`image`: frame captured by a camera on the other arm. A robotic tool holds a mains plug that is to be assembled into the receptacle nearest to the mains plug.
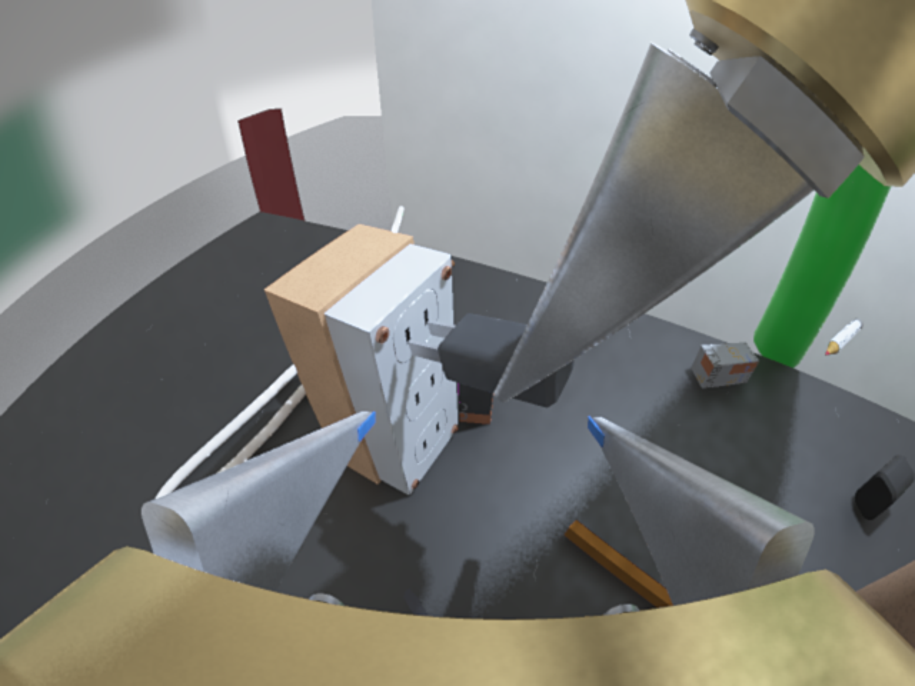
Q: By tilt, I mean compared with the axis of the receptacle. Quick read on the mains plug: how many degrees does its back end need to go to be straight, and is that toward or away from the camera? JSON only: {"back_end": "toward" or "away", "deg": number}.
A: {"back_end": "away", "deg": 8}
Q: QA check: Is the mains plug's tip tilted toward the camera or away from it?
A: The tip is tilted 8° away from the camera.
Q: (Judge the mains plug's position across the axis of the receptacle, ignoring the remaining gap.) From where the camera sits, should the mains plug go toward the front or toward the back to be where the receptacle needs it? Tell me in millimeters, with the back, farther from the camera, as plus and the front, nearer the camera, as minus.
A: +3.4 mm
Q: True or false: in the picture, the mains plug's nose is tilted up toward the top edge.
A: False
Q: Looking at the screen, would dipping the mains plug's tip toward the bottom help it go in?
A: No
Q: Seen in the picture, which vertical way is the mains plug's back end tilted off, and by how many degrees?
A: Up, 6°
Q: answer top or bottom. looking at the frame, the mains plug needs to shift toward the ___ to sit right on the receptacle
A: top
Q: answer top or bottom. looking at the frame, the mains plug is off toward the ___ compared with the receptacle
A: bottom
